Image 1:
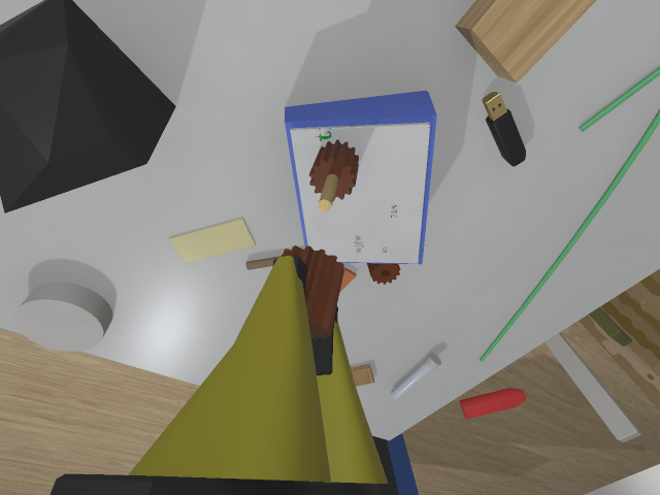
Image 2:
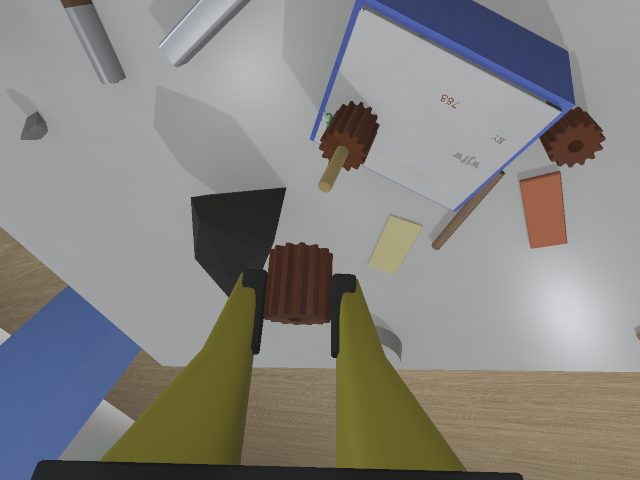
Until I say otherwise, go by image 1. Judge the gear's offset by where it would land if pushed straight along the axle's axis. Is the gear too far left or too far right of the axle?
right
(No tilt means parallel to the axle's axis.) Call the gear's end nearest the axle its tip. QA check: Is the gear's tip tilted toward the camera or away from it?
The tip is tilted 22° toward the camera.
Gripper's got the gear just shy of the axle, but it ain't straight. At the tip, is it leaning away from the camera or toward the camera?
Toward
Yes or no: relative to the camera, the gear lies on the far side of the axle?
Yes
